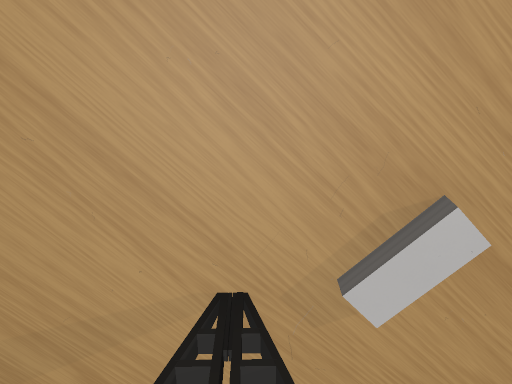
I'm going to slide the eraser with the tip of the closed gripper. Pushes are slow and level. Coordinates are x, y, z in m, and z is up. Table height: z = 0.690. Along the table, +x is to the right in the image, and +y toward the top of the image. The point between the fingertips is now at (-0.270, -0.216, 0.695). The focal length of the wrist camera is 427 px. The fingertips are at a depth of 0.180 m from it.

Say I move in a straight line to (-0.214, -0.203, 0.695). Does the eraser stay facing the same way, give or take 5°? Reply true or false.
false

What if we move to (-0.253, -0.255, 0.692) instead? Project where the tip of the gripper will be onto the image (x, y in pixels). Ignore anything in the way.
(270, 364)
